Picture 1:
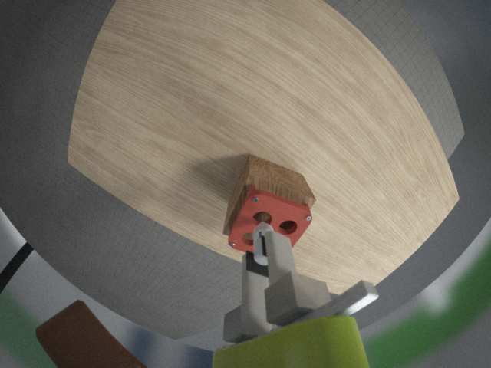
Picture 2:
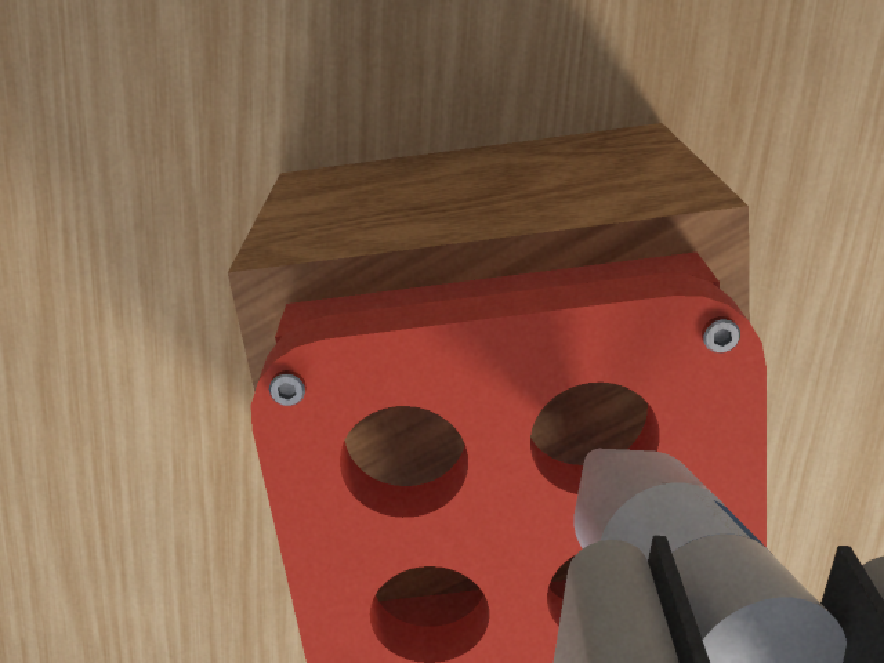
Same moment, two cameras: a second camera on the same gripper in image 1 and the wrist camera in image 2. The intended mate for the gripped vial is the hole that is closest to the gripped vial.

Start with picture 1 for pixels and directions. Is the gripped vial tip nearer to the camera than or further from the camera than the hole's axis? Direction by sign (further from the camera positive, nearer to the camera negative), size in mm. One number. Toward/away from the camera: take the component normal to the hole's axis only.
+0.5
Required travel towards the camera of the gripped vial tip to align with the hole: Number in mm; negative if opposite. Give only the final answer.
+0.5
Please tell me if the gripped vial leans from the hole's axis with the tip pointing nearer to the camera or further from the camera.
Further
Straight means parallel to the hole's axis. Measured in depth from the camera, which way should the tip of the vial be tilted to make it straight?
Toward the camera
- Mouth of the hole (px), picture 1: [262, 219]
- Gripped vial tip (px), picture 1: [262, 223]
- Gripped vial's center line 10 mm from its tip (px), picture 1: [263, 229]
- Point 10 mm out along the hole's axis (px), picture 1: [262, 227]
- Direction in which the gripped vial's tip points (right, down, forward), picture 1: [0.03, -0.28, 0.96]
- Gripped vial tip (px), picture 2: [598, 462]
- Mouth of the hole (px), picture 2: [594, 440]
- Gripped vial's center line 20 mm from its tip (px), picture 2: [663, 544]
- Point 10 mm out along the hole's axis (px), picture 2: [608, 483]
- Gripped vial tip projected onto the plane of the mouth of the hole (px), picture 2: [592, 443]
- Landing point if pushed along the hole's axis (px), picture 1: [262, 220]
